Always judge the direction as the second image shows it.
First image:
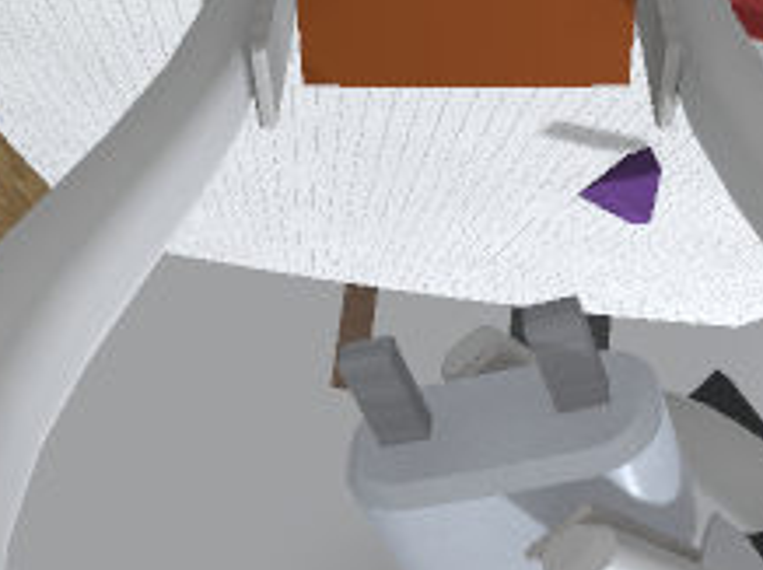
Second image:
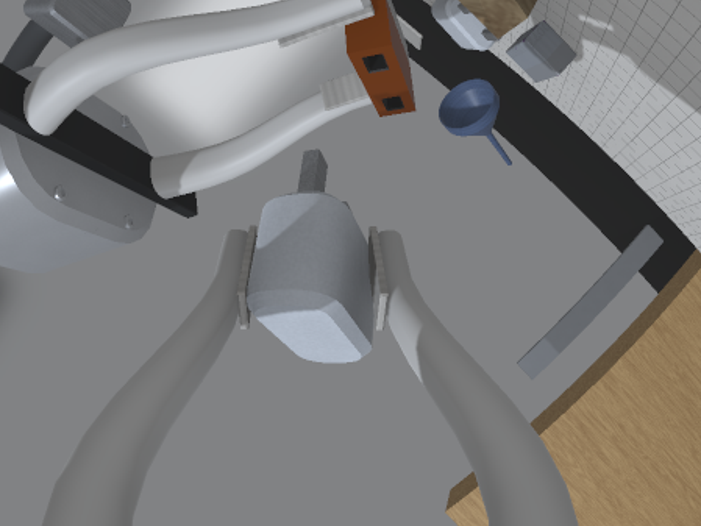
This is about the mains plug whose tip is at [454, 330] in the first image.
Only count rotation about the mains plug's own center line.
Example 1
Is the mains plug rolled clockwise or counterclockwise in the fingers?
Counterclockwise
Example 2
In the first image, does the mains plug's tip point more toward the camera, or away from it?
Toward
